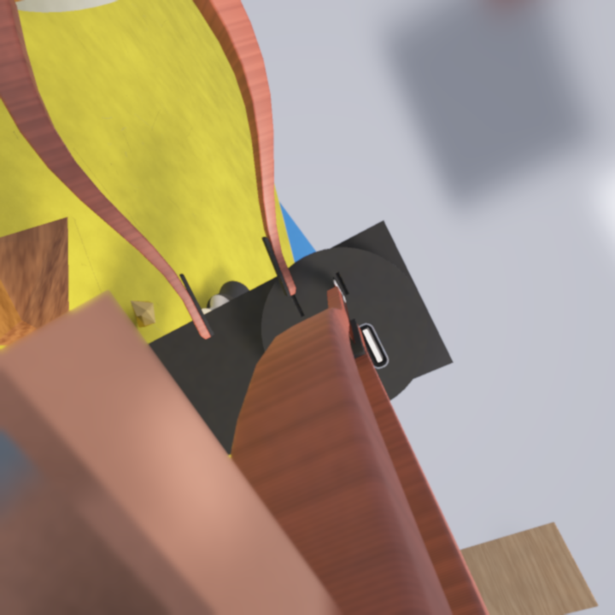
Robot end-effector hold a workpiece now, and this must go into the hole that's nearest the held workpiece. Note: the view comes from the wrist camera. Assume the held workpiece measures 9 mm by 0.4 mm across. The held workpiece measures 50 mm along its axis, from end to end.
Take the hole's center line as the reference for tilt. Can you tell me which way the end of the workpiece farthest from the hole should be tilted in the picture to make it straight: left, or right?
Left
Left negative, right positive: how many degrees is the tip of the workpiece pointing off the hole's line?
-12°
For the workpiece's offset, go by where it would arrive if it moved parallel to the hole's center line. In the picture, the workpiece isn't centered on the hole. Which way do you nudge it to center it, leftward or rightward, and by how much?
Rightward, 1 mm
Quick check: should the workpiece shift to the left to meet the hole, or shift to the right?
It should shift to the right.
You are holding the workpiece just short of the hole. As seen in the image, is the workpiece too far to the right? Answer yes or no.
No
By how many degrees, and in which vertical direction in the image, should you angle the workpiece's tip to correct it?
13° down
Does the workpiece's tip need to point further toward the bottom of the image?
Yes
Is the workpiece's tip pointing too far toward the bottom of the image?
No
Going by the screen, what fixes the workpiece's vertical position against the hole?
Bring it higher
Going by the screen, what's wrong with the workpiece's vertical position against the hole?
It's low
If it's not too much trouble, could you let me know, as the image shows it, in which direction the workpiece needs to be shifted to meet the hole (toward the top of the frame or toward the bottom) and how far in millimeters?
Toward the top of the frame, 1 mm
